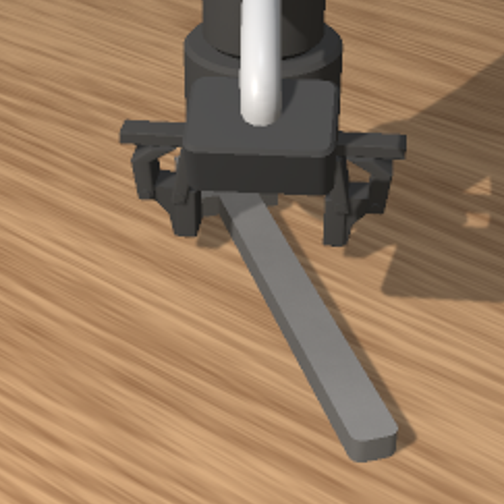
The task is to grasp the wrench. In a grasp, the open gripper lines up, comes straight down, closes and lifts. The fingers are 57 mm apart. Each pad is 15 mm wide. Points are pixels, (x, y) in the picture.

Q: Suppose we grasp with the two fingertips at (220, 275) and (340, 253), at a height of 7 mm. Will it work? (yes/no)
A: yes
